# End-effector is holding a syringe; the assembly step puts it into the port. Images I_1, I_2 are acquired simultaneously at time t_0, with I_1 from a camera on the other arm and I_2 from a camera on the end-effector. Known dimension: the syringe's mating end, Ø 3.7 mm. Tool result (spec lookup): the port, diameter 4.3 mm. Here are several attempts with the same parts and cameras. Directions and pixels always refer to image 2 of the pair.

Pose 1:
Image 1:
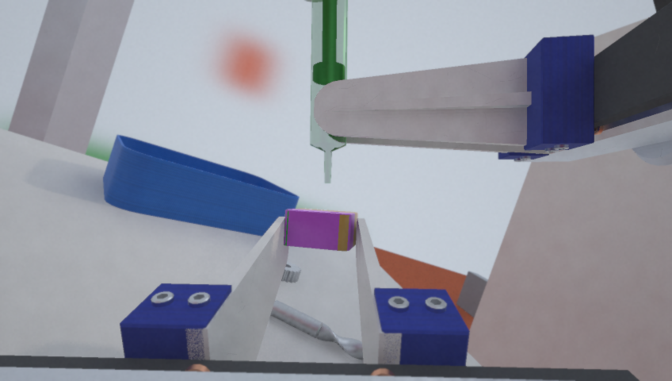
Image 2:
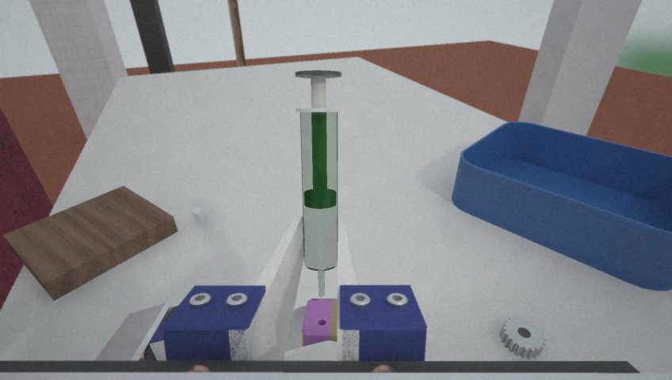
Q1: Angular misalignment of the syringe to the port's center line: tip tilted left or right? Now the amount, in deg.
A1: 0 degrees

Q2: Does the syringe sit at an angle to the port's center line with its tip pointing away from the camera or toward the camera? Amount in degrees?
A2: toward, 3 degrees

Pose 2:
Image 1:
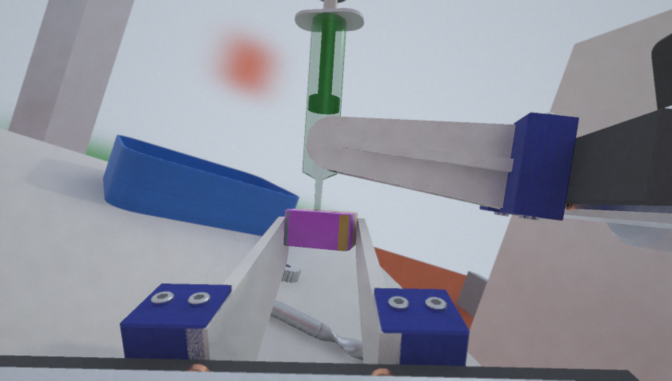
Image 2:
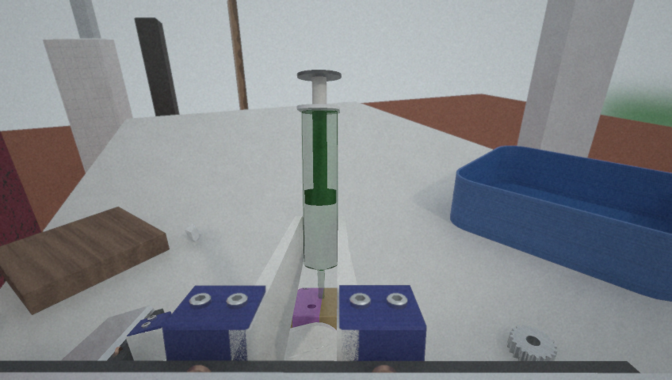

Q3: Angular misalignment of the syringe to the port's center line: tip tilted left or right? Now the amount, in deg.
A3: 0 degrees

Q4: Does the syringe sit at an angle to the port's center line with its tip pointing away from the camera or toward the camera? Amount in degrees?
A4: 0 degrees

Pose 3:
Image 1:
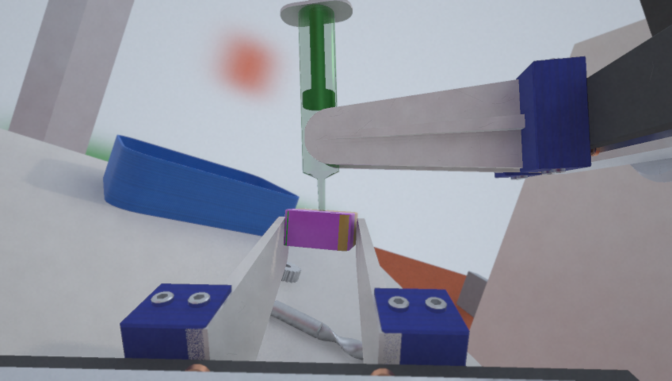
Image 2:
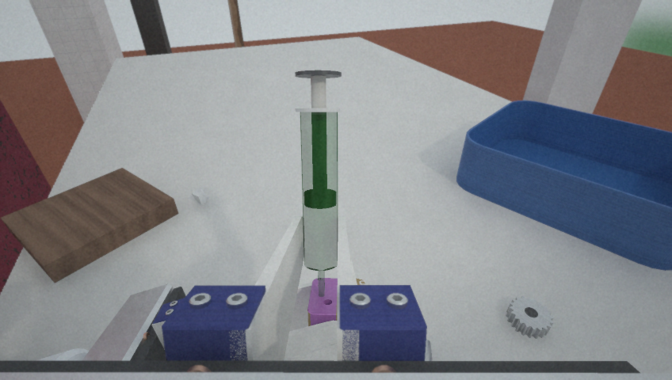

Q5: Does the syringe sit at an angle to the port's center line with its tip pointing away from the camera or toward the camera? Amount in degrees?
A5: toward, 5 degrees

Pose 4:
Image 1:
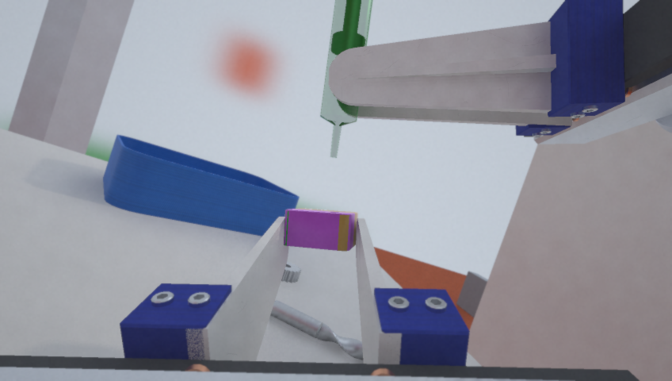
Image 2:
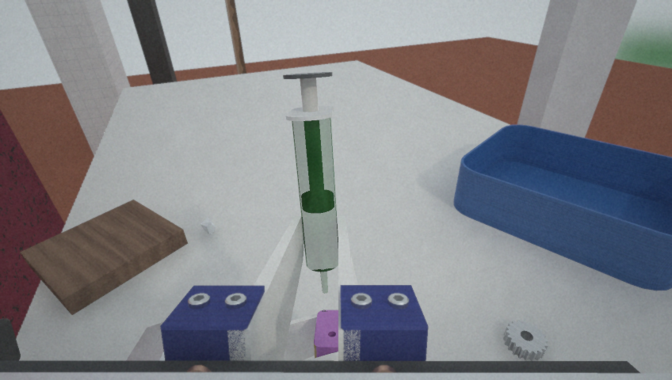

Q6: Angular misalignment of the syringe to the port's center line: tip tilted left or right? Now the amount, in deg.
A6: right, 2 degrees

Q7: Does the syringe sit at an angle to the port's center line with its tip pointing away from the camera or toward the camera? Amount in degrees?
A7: away, 4 degrees
